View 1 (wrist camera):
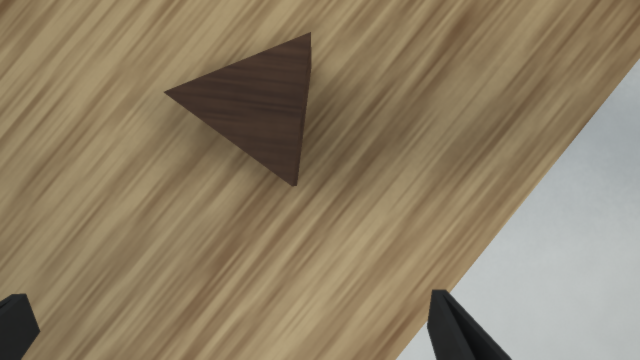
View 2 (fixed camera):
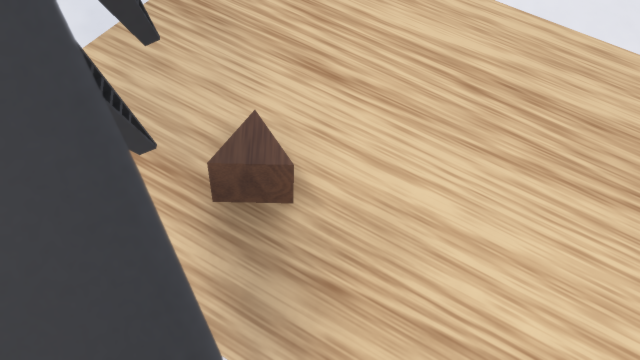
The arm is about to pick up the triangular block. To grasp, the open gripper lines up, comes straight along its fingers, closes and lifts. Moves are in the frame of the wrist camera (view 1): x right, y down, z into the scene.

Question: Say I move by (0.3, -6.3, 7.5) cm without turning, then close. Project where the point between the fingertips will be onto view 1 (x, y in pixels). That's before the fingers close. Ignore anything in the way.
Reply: (278, 100)

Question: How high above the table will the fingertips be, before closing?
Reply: 2.4 cm

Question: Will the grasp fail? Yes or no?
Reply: No
